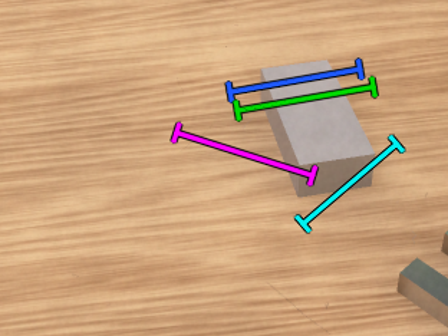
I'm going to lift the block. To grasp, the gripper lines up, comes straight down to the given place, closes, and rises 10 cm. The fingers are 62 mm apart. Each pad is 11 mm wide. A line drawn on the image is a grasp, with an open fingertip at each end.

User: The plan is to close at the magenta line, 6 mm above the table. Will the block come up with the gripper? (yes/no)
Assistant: no
